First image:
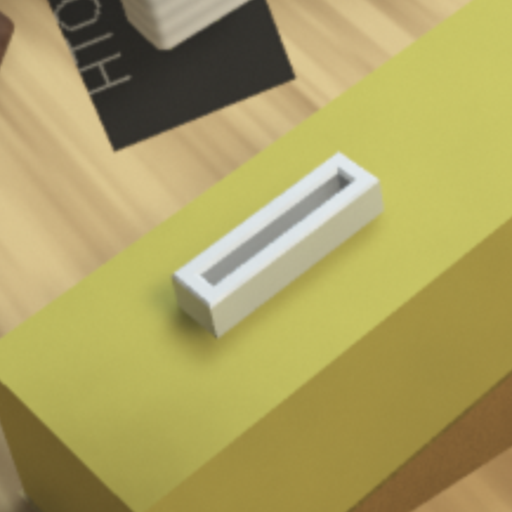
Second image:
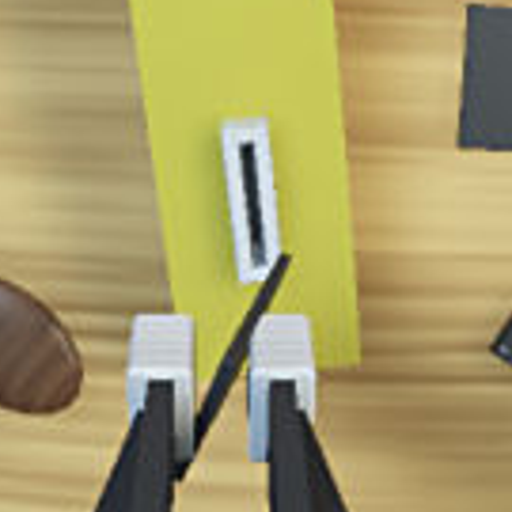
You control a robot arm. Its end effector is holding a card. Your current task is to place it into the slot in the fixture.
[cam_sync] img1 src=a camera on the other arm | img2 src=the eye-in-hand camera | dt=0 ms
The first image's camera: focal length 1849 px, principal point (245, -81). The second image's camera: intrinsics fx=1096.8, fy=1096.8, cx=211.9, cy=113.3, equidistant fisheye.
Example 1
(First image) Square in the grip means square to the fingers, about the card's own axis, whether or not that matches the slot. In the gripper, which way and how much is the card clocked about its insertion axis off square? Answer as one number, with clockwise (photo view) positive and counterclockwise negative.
20°
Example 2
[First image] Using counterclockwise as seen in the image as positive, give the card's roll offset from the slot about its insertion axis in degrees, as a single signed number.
-27
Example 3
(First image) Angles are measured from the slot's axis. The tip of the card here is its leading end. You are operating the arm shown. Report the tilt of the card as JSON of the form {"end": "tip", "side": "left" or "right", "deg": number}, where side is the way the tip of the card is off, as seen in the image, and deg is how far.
{"end": "tip", "side": "right", "deg": 9}
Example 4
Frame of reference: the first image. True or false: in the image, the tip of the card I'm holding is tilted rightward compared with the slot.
True
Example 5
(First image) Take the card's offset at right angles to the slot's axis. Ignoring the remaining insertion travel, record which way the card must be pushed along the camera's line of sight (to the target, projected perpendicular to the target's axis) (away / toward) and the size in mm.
Away, 4 mm
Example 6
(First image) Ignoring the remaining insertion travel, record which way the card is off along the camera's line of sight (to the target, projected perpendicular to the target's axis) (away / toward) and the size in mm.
Toward, 4 mm
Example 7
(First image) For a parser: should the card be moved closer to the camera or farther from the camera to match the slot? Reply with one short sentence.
It should be moved farther from the camera.
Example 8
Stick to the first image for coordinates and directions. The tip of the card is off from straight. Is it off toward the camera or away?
toward
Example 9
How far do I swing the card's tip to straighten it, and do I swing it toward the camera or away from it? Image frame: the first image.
14°, away from the camera
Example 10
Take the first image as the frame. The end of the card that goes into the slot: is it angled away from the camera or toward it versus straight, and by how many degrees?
Toward the camera, 14°
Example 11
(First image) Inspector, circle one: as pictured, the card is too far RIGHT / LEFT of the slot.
Left
